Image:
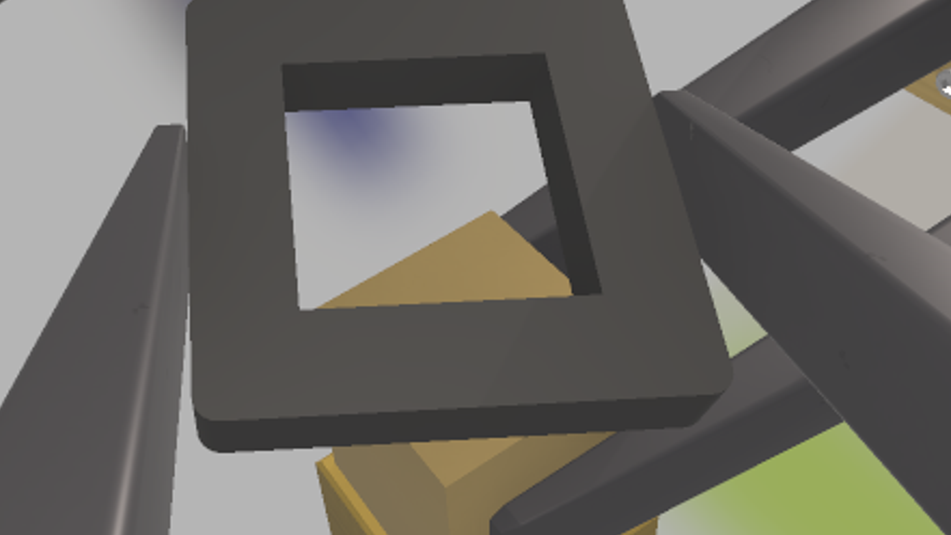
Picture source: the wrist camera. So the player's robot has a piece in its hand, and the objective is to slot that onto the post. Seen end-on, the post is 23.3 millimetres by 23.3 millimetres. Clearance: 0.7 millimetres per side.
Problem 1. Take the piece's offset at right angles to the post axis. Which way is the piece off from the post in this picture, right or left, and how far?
Left, 3.8 mm
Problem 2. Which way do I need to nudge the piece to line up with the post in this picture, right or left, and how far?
Right, 3.8 mm
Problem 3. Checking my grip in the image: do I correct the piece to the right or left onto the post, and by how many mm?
Right, 3.8 mm
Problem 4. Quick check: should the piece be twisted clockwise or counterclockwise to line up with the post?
counterclockwise
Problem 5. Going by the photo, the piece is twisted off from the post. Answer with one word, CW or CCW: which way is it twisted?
CW
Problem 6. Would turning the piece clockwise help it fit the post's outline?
No.
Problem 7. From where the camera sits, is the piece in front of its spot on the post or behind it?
behind
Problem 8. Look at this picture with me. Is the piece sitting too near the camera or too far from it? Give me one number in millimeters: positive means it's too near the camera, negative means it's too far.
-5.0 mm
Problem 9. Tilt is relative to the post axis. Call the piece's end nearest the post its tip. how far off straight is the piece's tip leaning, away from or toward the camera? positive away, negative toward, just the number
+14.5°
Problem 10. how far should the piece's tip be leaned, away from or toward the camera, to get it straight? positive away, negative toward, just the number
-14.5°
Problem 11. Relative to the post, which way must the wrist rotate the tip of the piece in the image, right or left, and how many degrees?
Right, 9.1 degrees
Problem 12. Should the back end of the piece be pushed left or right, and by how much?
Left, 9.1°
